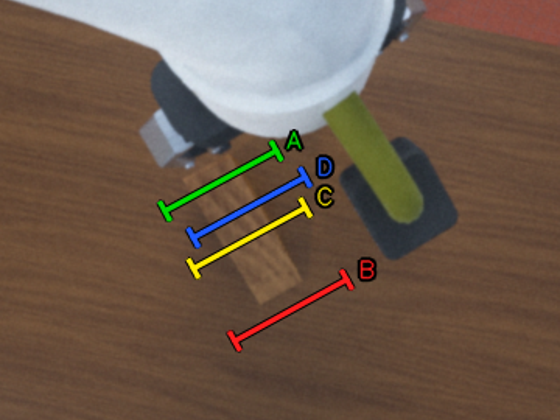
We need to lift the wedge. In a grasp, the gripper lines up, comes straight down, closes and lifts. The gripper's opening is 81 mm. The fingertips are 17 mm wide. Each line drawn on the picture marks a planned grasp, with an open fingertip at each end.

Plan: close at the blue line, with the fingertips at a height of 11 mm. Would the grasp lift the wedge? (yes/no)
yes
